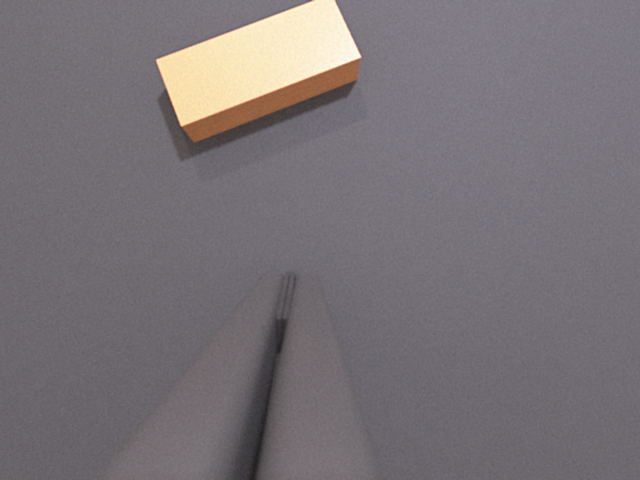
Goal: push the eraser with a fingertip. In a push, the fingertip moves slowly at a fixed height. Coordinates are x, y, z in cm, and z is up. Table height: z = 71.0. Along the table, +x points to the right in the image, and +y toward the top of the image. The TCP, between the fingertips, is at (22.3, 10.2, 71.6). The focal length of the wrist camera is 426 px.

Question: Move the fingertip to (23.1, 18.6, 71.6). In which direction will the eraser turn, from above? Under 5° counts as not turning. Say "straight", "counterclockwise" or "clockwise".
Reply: counterclockwise

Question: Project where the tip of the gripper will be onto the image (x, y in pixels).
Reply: (318, 27)

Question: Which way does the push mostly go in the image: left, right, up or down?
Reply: up

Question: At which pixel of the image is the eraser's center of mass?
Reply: (261, 70)
